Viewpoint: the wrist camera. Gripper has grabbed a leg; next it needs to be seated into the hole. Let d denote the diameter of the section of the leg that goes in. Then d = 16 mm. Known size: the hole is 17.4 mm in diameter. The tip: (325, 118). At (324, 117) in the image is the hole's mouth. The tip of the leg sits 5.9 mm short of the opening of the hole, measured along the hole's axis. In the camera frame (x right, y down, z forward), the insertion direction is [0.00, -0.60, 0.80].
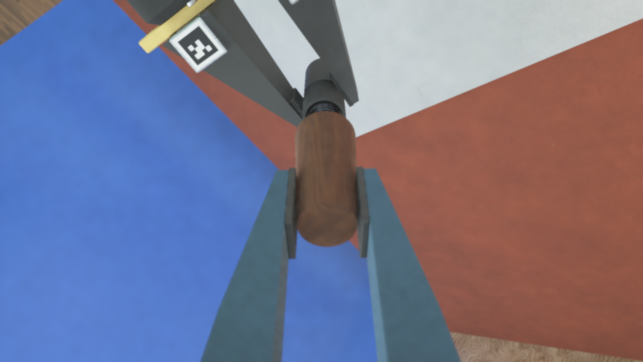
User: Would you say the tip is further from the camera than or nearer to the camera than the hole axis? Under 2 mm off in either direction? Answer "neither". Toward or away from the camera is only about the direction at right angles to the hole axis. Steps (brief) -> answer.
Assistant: Tip at (325, 118), hole at (324, 117)
Gap along the axis ≈ 5.9 mm
Pushed straight in, it lands at (324, 112)
Its miss has a component of 5.3 px nearer to the camera
Scale that way ≈ 1.96 px/mm
Offset = 5.3 / 1.96 = 2.7 mm
=> Nearer
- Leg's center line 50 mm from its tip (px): (326, 187)
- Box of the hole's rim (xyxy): [305, 100, 342, 134]
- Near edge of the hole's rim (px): (323, 100)
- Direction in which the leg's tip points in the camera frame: [0.00, -0.60, 0.80]
